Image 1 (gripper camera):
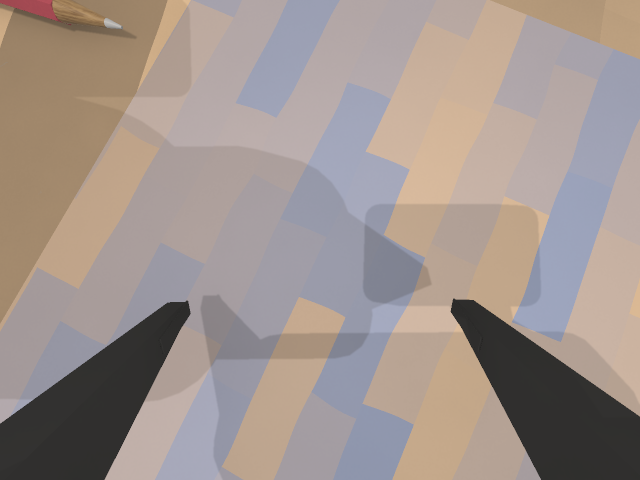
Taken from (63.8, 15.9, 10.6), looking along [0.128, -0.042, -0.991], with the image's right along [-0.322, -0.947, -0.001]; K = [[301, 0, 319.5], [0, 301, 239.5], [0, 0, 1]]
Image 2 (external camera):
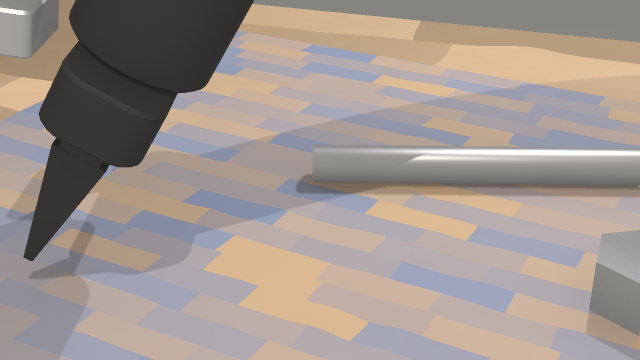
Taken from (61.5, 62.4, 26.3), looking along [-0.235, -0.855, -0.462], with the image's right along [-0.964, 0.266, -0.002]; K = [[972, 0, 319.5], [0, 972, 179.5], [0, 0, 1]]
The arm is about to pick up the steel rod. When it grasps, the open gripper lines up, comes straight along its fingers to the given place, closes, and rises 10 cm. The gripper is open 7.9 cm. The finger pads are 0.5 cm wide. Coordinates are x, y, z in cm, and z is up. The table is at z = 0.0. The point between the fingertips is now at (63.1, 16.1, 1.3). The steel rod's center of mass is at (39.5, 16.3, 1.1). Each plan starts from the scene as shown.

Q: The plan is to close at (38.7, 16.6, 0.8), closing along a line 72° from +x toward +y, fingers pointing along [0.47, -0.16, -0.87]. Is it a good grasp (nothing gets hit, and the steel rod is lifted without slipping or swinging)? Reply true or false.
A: true

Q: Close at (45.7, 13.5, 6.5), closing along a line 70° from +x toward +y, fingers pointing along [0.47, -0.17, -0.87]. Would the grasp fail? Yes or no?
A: Yes

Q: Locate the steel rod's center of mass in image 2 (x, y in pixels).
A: (475, 165)

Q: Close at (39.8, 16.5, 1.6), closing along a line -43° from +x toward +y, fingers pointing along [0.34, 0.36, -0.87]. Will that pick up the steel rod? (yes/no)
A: no

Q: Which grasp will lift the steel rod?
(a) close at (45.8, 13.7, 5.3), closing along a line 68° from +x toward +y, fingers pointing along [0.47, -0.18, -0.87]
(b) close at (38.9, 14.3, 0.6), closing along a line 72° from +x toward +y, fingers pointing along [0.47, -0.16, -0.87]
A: (b)

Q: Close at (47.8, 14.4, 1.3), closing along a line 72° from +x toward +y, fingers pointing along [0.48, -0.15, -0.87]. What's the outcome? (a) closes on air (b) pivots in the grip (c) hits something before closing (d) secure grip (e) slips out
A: b
